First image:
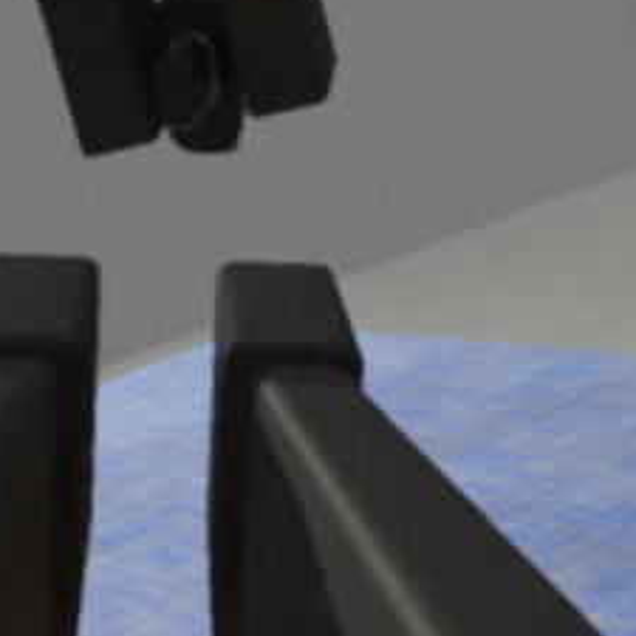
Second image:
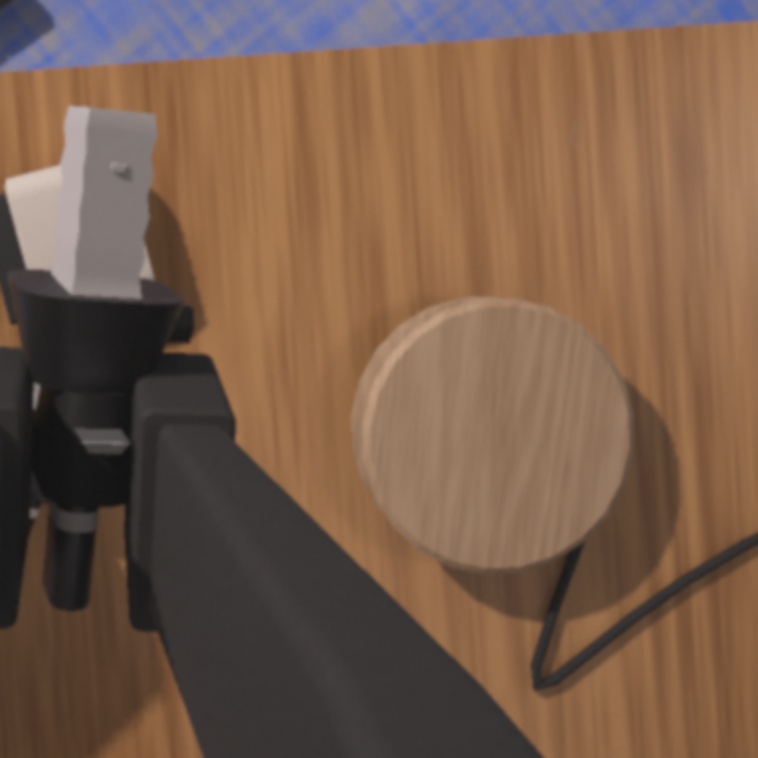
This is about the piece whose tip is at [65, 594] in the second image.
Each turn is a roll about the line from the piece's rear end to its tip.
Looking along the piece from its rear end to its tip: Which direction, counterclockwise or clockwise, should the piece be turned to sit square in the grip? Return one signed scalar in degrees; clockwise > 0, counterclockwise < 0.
10
